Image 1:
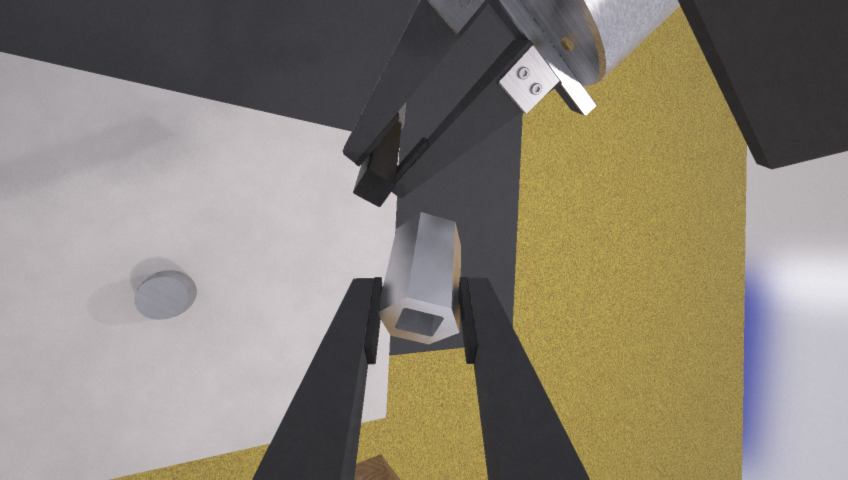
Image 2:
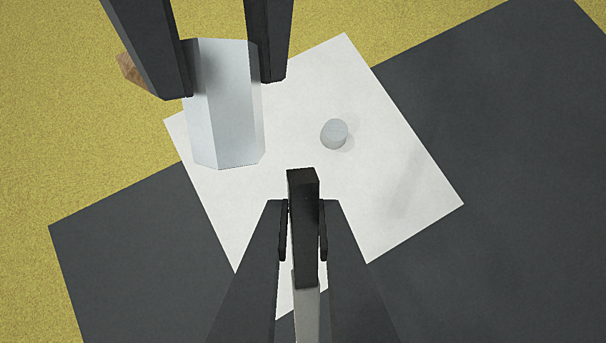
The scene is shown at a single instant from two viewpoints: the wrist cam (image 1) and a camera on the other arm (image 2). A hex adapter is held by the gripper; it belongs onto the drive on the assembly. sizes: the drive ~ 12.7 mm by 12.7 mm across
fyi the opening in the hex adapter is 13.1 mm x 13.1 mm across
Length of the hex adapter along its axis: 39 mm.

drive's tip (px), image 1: (373, 189)
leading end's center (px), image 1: (429, 237)
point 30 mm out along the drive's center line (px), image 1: (364, 235)
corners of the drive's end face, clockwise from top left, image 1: (367, 168), (396, 185), (380, 207), (352, 193)
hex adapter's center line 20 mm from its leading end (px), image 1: (424, 276)
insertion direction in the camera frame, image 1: [-0.02, -0.62, 0.78]
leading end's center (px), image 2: (232, 157)
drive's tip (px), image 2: (302, 175)
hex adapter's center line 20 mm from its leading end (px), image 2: (225, 104)
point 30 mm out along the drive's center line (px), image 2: (300, 103)
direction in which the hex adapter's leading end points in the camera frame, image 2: [0.01, 0.93, 0.38]
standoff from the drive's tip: 10.7 mm
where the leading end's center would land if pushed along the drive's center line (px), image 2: (236, 180)
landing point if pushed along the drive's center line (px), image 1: (428, 222)
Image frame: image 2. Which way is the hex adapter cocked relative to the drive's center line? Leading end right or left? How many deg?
2 degrees left
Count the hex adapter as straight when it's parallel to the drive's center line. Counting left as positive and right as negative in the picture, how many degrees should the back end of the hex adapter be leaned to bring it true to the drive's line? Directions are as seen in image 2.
2°
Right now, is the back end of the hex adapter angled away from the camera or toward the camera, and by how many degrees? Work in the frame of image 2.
Away from the camera, 8 degrees
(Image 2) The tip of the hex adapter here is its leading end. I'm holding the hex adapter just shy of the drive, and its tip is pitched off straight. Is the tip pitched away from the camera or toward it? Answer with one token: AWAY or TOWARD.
TOWARD
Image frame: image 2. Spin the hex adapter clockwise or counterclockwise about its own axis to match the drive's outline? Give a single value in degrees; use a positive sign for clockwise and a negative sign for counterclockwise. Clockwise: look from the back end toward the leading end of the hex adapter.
18
